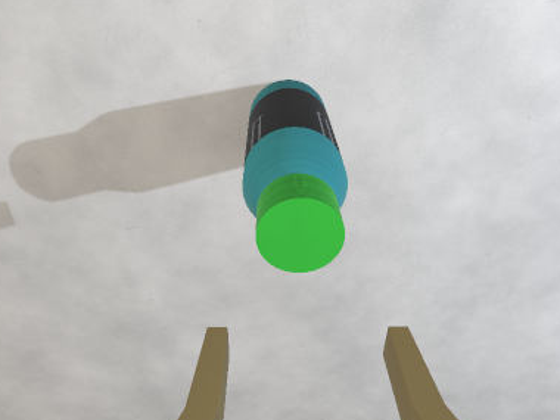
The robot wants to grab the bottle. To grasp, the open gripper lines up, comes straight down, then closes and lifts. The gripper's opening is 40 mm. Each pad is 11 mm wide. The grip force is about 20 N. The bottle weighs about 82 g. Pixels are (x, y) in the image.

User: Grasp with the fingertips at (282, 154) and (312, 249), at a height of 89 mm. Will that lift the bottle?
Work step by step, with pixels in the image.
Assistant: Way in: clear.
The fingers overlap it by 22 mm from their tips.
Width at the pads: 29 mm
Once gripped, the pads press on it about 20° from head-on.
Weight: about 82 g
Center of mass: (292, 157), 1 mm horizontally from the middle of where it's gripped
The pads can hold that.
Answer: Yes.
